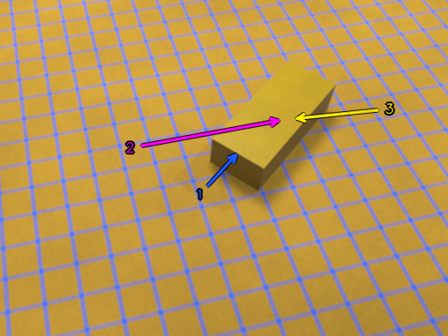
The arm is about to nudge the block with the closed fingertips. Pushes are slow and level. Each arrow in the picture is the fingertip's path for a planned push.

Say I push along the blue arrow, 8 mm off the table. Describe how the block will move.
It slides along with almost no turn.
